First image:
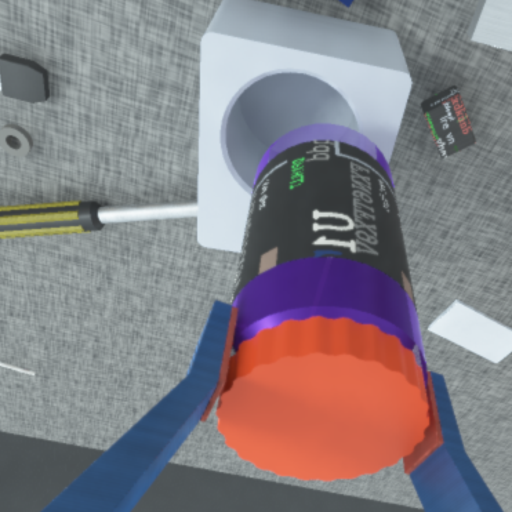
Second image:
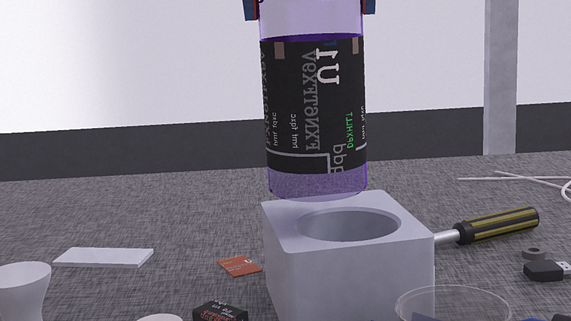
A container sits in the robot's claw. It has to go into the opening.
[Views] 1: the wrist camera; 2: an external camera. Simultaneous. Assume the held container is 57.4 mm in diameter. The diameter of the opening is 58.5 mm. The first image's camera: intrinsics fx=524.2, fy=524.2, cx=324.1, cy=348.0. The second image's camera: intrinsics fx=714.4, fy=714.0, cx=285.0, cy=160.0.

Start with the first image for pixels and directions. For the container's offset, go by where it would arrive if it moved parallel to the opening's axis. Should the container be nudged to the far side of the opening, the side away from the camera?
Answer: No
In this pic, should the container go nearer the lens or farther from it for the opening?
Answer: Nearer
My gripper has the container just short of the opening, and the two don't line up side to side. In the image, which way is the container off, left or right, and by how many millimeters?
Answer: Right, 14.0 mm
